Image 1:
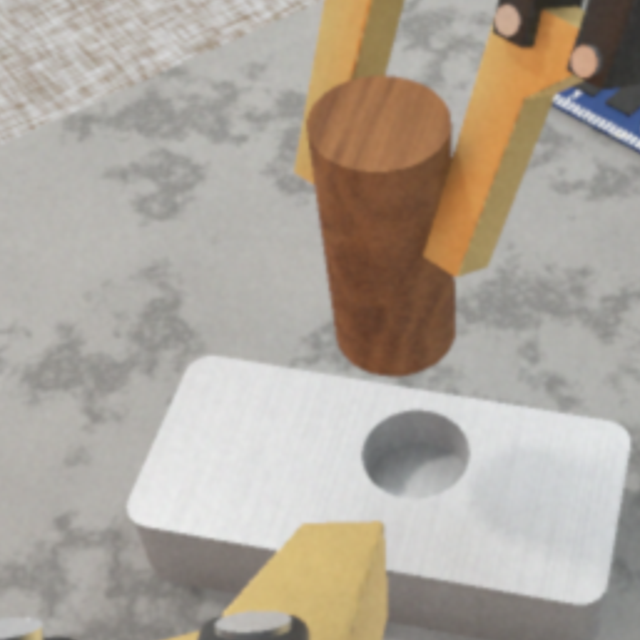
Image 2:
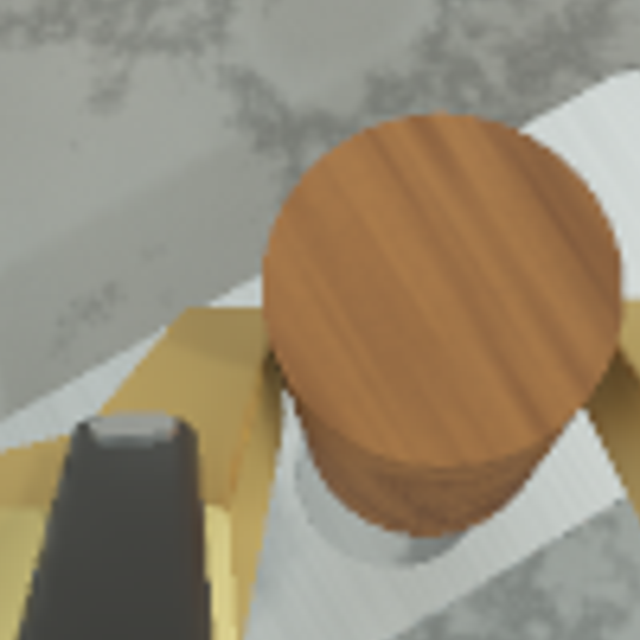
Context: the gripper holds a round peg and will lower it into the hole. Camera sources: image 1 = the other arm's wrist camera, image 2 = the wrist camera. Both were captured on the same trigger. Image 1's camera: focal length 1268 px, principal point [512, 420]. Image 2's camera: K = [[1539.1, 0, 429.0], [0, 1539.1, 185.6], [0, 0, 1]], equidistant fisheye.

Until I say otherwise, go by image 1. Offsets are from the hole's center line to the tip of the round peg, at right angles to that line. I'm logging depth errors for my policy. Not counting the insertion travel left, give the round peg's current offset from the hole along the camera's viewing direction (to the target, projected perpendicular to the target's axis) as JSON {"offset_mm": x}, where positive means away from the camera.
{"offset_mm": 2.2}
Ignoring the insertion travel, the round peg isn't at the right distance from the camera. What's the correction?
Bring it closer to the camera.
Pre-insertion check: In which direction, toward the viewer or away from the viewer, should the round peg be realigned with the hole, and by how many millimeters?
Toward the viewer, 2.2 mm
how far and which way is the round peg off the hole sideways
2.2 mm left
